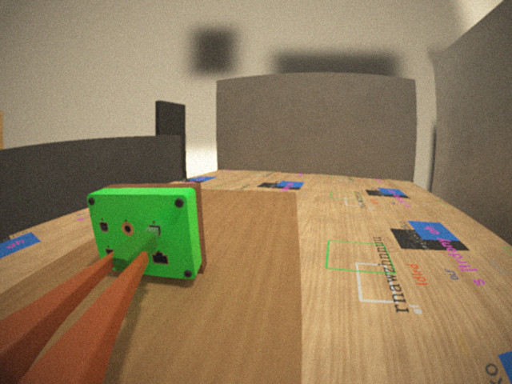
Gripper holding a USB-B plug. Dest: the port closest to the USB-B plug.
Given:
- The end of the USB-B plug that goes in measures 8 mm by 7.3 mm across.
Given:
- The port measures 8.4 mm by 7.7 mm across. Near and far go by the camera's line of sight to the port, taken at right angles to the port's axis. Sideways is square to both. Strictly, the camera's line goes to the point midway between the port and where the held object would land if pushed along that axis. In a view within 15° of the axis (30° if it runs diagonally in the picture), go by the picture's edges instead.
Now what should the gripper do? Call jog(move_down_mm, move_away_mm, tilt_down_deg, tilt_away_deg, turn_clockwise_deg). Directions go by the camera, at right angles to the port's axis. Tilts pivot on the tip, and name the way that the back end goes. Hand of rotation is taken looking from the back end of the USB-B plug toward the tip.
jog(-0.1, -0.1, 0, 0, 0)
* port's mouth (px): [155, 230]
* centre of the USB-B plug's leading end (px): [153, 232]
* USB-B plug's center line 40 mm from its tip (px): [126, 259]
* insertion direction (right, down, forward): [0.00, -0.23, 0.97]
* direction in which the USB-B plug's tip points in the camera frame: [0.00, -0.22, 0.97]
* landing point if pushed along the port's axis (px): [155, 230]
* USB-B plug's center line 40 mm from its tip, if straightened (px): [126, 259]
